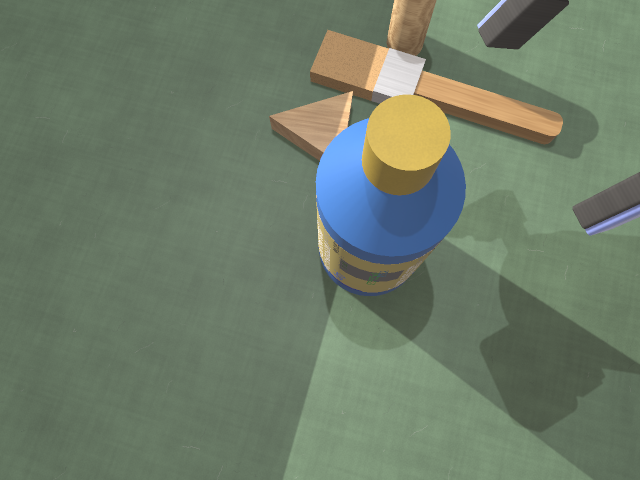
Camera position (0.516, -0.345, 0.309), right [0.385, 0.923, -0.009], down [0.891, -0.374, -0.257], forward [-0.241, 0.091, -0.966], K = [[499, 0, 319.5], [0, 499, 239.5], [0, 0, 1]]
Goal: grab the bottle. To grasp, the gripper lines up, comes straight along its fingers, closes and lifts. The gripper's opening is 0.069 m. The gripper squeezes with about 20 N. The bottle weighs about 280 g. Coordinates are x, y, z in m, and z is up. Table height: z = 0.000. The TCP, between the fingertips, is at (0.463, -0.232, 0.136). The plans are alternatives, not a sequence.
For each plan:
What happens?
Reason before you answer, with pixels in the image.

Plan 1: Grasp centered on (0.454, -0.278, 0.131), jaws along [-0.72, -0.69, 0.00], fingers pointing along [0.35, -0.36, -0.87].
Open fingertips: (339, 120) and (506, 185)
Their height above the table: 0.131 m
Way in: clear.
The fingers overlap it by 0.025 m from their tips.
Width at the pads: 0.027 m
Once gripped, the pads press on it about 5° from head-on.
Weight: about 280 g
Center of mass: (379, 215)
The pads can hold that.
Answer: It's held firmly, and lifts cleanly.

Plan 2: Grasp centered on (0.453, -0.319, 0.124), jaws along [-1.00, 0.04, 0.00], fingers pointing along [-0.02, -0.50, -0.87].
Open fingertips: (294, 120) and (355, 275)
Their height above the table: 0.124 m
Way in: clear.
The fingers overlap it by 0.044 m from their tips.
Width at the pads: 0.023 m
Once gripped, the pads press on it about 10° from head-on.
Weight: about 280 g
Center of mass: (379, 215)
The pads can hold that.
Answer: It's held firmly, and lifts cleanly.

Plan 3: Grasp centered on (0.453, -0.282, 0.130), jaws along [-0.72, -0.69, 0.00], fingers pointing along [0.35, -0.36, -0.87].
Open fingertips: (329, 122) and (496, 186)
Their height above the table: 0.130 m
Way in: clear.
The fingers overlap it by 0.027 m from their tips.
Width at the pads: 0.028 m
Once gripped, the pads press on it head-on.
Weight: about 280 g
Center of mass: (379, 215)
The pads can hold that.
Answer: It's held firmly, and lifts cleanly.

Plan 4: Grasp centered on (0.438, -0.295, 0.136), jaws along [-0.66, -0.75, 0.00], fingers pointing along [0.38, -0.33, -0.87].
Open fingertips: (281, 100) and (453, 151)
Their height above the table: 0.136 m
Way in: clear.
The fingers overlap it by 0.021 m from their tips.
Width at the pads: 0.027 m
Once gripped, the pads press on it about 10° from head-on.
Weight: about 280 g
Center of mass: (379, 215)
The pads can hold that.
Answer: It's held firmly, and lifts cleanly.

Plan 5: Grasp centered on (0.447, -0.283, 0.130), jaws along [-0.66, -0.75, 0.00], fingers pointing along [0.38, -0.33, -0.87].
Open fingertips: (317, 117) and (487, 168)
Their height above the table: 0.130 m
Way in: clear.
The fingers overlap it by 0.024 m from their tips.
Width at the pads: 0.027 m
Once gripped, the pads press on it about 5° from head-on.
Weight: about 280 g
Center of mass: (379, 215)
The pads can hold that.
Answer: It's held firmly, and lifts cleanly.
